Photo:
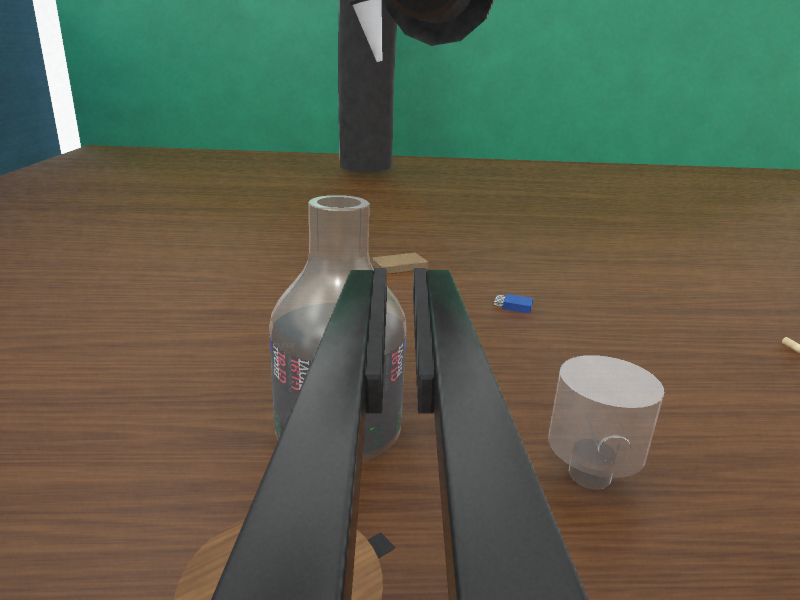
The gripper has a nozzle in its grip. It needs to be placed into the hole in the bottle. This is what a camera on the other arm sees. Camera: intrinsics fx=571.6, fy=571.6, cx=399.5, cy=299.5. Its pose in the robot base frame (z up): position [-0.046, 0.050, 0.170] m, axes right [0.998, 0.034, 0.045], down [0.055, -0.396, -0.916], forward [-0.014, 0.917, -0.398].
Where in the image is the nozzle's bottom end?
(379, 61)
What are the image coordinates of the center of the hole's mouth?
(339, 202)
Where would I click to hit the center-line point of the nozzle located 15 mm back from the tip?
(370, 18)
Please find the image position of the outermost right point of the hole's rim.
(361, 202)
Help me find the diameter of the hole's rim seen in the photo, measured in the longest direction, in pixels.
44 px
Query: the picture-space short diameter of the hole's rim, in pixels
11 px
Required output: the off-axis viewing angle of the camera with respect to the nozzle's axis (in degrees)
88°
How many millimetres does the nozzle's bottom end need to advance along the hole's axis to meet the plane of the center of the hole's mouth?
55.0 mm
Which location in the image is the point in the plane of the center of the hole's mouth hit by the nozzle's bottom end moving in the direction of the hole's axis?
(375, 202)
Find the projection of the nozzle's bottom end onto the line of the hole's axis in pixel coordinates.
(339, 59)
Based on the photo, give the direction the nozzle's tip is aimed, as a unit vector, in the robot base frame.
[0.25, 0.03, -0.97]
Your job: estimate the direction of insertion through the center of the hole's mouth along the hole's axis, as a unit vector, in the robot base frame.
[0.00, 0.00, -1.00]
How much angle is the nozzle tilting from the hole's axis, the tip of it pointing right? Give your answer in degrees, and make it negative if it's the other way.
15
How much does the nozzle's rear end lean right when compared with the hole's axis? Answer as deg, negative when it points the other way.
-15
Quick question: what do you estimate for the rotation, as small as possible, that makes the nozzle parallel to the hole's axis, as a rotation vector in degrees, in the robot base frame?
[-2, 15, 0]
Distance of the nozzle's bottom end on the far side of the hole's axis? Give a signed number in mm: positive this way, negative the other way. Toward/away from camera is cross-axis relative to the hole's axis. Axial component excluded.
0.8
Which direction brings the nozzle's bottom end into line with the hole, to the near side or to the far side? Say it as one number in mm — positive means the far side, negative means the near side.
-0.8
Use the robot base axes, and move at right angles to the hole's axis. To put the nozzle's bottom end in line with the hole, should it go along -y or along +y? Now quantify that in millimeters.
-y, 2.3 mm
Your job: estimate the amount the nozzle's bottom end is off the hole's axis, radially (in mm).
15.3 mm
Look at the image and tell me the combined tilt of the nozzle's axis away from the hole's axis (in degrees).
15°
